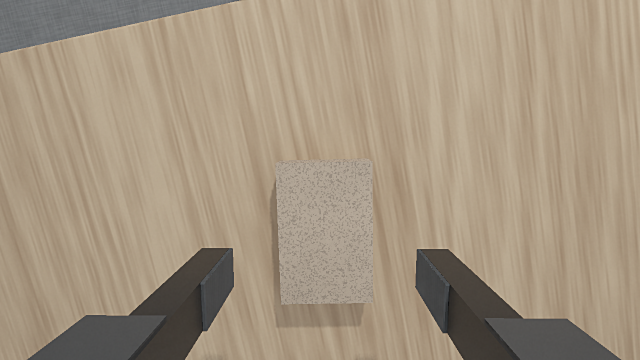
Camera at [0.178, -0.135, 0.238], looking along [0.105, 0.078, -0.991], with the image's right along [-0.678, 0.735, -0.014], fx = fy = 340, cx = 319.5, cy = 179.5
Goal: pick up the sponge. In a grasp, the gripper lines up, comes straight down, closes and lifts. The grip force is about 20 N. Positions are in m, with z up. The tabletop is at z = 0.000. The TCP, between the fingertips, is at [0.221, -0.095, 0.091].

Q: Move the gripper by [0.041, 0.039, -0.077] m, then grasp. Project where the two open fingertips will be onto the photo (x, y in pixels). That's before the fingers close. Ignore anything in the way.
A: [266, 302] and [383, 302]

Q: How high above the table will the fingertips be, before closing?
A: 0.013 m

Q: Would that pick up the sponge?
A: Yes

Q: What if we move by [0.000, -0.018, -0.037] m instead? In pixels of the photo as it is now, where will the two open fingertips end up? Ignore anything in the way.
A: [226, 220] and [374, 220]

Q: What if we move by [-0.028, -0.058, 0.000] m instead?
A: [174, 134] and [364, 134]

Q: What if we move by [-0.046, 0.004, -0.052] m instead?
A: [313, 182] and [452, 182]
